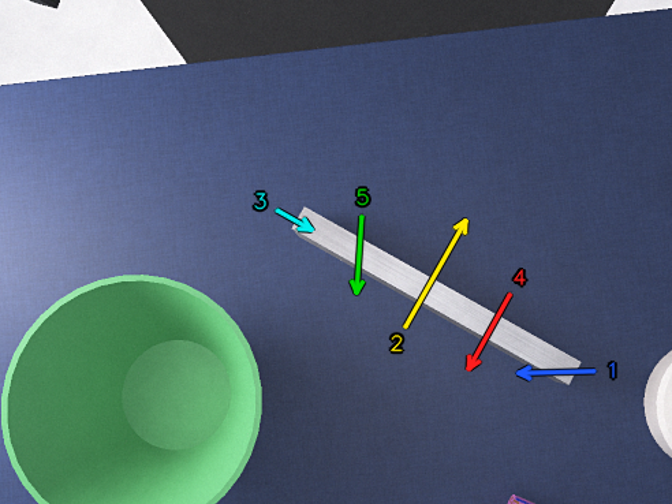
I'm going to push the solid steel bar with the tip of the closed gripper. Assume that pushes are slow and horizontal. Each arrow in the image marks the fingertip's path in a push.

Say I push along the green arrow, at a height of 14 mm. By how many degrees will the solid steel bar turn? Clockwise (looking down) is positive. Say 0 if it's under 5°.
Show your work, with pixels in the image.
The push goes from (361, 216) to (356, 292).
In the image, it goes mostly down.
The center of mass is at (433, 296).
The push's line passes left of the center of mass.
Pushing down, left of the center of mass, turns it counterclockwise.
Answer: -21
